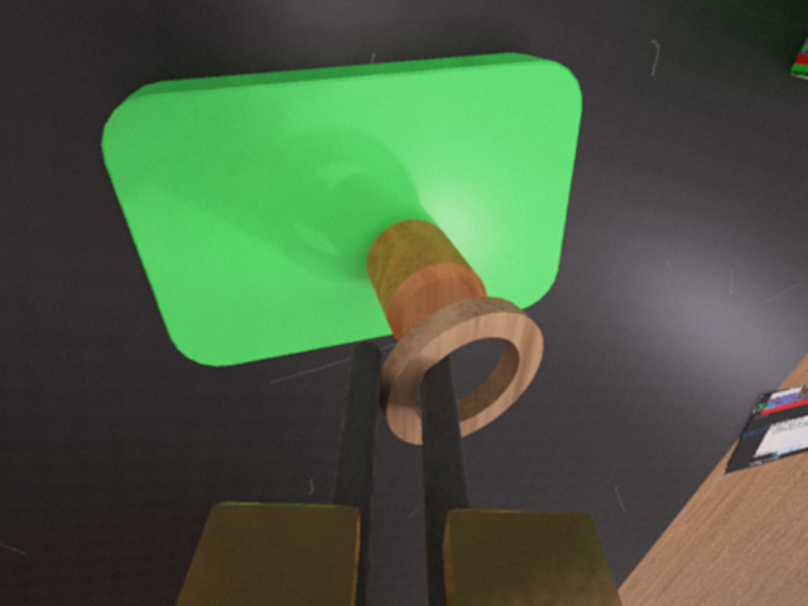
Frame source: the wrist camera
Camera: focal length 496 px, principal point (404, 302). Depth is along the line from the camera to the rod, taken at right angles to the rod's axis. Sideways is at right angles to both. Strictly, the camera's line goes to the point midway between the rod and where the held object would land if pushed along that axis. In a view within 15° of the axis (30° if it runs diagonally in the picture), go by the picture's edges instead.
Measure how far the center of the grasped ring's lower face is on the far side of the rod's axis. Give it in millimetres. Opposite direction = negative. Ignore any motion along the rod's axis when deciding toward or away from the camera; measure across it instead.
4

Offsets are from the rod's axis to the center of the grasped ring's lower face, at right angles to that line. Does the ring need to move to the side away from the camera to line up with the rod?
No

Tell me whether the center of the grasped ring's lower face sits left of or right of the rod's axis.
Left

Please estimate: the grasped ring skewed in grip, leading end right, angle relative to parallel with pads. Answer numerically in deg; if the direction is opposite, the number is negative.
-25

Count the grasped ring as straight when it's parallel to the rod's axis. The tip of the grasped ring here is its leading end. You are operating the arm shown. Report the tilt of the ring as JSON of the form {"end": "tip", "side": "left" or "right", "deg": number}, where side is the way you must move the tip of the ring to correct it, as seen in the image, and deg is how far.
{"end": "tip", "side": "right", "deg": 6}

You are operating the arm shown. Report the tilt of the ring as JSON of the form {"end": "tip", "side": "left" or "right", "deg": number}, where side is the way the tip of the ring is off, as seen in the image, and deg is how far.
{"end": "tip", "side": "left", "deg": 6}

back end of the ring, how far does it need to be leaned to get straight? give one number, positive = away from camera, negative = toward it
-10°

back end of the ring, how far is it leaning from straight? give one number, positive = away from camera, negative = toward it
+10°
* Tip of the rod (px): (441, 315)
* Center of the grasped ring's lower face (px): (455, 365)
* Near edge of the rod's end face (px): (424, 284)
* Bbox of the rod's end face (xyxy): [400, 277, 481, 349]
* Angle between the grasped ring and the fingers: 26 degrees
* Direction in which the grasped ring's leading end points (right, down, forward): [-0.41, -0.58, 0.70]
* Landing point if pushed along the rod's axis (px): (438, 334)
